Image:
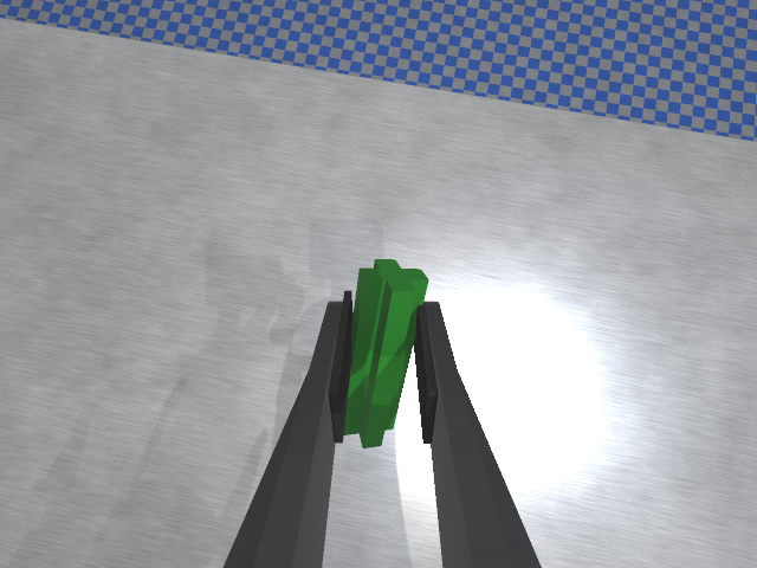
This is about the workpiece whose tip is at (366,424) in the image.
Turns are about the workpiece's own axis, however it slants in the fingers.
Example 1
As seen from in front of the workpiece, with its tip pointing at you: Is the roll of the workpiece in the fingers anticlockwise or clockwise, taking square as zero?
Clockwise

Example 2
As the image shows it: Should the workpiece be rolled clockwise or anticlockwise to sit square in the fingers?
Clockwise

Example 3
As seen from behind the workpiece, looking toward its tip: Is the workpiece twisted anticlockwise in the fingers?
Yes
